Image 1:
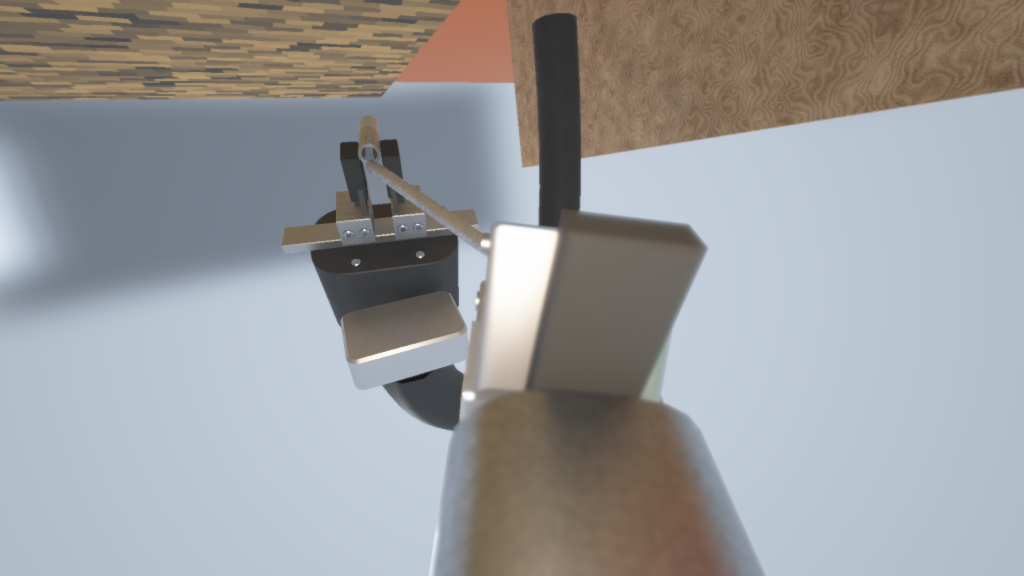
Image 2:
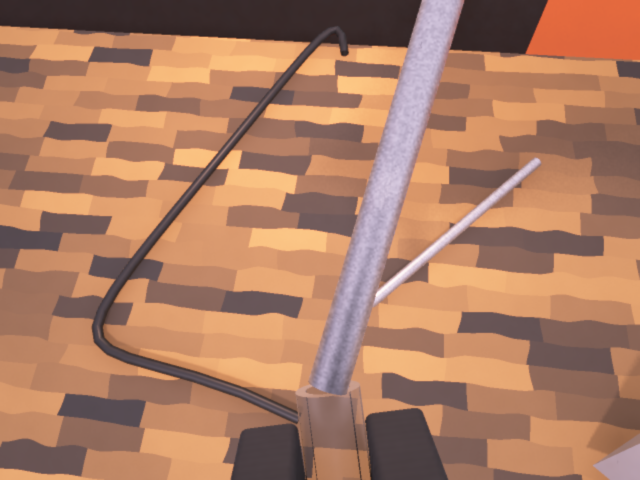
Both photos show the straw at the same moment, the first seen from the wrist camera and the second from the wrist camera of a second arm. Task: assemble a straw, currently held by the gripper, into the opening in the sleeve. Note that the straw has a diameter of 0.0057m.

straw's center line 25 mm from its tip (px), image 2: (377, 218)
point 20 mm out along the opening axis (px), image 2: (310, 256)
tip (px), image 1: (371, 165)
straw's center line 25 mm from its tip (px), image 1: (397, 183)
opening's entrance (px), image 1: (369, 154)
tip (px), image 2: (327, 387)
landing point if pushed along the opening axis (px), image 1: (371, 164)
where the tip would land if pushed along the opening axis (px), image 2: (328, 396)
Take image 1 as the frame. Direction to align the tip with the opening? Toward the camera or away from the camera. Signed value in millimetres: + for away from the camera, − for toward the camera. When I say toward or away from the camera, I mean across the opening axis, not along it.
-4.8
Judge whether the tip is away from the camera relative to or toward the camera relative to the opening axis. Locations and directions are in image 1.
away
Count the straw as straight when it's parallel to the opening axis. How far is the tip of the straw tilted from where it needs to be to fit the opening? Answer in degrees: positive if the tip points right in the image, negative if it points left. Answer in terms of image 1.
-24°
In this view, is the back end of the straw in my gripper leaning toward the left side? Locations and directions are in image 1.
No
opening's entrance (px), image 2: (327, 388)
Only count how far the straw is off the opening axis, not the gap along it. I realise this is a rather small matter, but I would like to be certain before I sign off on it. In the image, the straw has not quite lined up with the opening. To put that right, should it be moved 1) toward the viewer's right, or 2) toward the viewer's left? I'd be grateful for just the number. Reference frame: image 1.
2
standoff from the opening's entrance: 1.3 mm
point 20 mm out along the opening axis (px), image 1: (369, 169)
